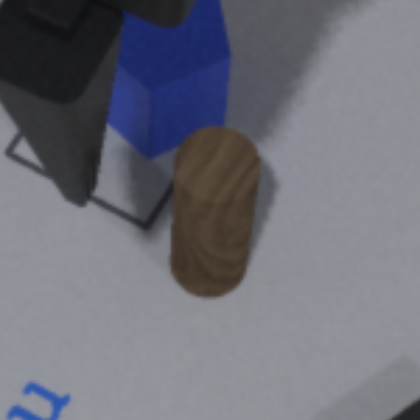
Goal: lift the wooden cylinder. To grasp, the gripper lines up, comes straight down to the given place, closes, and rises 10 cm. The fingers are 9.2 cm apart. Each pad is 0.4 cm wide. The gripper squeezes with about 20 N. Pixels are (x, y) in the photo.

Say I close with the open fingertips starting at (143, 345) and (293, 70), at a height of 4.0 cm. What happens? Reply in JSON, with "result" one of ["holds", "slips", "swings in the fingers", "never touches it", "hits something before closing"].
{"result": "holds"}
